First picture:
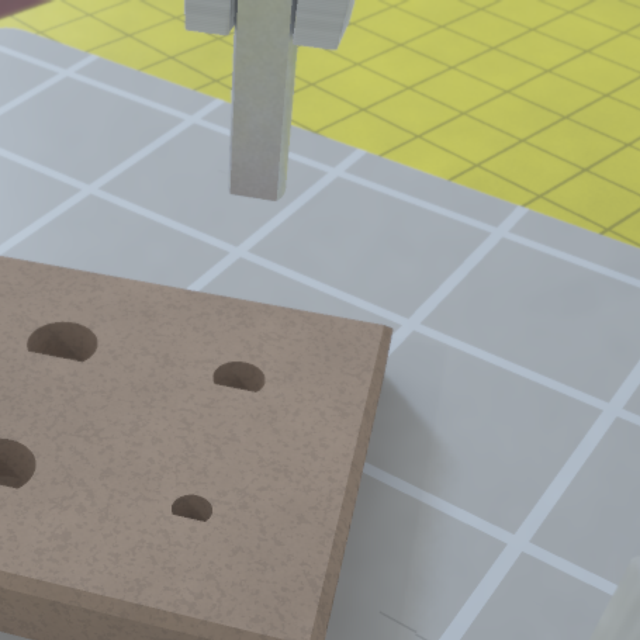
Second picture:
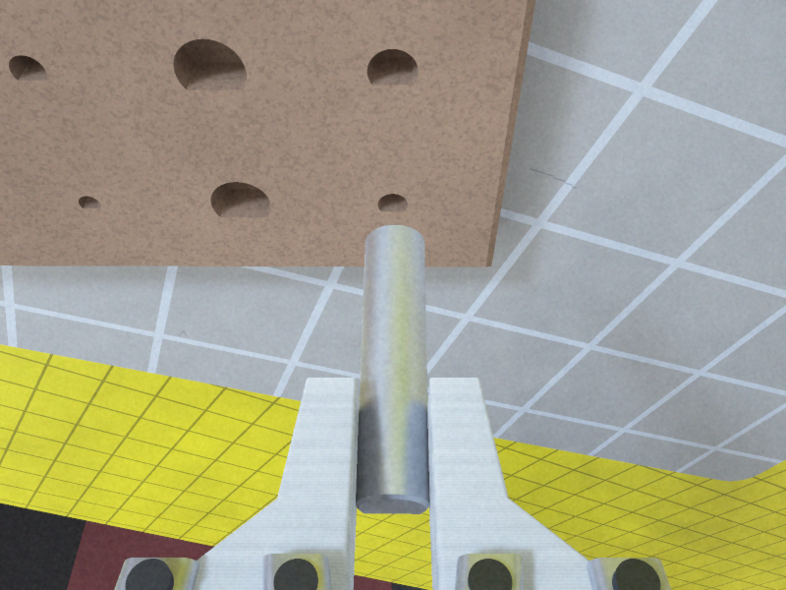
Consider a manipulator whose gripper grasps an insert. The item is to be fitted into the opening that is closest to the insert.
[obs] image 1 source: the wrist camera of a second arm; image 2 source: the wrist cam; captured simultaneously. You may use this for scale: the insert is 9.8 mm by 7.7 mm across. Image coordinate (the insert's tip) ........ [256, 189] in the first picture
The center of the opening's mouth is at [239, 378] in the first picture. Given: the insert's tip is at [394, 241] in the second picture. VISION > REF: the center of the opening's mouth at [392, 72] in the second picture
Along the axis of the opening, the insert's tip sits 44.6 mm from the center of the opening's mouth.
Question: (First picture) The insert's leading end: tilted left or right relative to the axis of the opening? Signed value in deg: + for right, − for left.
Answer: 1.3

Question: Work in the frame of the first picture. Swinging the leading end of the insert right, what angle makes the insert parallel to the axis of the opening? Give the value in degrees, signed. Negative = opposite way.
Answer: -1.3

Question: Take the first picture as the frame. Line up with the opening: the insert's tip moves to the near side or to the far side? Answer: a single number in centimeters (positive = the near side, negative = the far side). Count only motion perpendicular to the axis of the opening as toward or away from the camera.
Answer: -0.23

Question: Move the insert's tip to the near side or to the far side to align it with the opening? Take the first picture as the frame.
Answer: far side
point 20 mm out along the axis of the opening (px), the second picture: [392, 135]

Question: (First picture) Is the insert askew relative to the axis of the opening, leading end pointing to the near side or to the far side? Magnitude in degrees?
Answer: 6.0° to the far side

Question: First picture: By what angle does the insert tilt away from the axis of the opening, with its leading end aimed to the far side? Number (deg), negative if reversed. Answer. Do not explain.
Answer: 6.0
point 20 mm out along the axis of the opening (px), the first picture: [246, 297]
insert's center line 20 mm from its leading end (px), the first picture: [262, 88]
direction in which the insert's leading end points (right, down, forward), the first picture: [0.04, 0.67, 0.75]
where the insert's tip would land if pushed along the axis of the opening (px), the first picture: [239, 386]
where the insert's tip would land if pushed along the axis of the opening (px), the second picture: [395, 81]
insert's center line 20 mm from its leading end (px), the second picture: [393, 348]

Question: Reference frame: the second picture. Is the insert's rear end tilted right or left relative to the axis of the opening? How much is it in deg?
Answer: 0.3° left

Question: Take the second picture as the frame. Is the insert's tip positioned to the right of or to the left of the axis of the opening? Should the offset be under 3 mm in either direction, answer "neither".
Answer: neither
